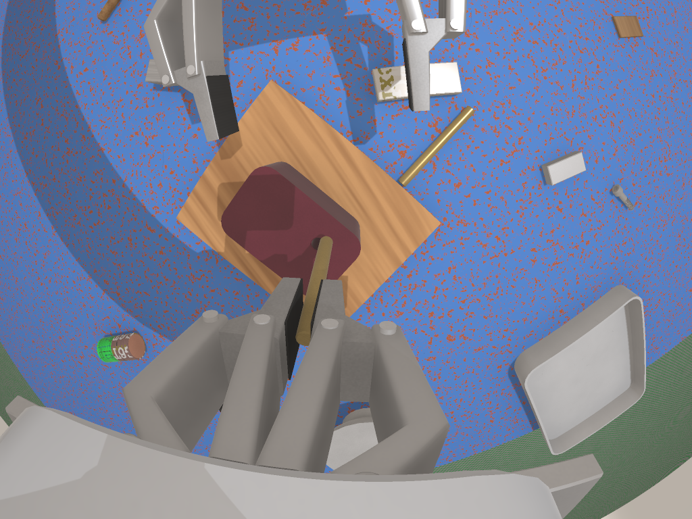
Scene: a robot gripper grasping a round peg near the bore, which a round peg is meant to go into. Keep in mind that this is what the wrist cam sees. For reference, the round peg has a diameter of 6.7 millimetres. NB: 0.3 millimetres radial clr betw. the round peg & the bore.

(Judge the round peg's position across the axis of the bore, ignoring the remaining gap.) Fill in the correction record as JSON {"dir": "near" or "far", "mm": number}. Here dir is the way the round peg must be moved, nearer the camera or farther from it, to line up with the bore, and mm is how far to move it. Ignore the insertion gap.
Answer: {"dir": "far", "mm": 6.9}

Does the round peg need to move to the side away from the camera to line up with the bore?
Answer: Yes

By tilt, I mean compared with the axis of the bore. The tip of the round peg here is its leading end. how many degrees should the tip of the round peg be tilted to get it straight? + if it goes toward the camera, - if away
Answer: -9.1°

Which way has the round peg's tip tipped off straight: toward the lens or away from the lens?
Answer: Toward the lens, by 9.1°.

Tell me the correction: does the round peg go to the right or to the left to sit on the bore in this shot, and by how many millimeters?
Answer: To the left, 3.9 millimeters

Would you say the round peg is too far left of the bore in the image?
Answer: No
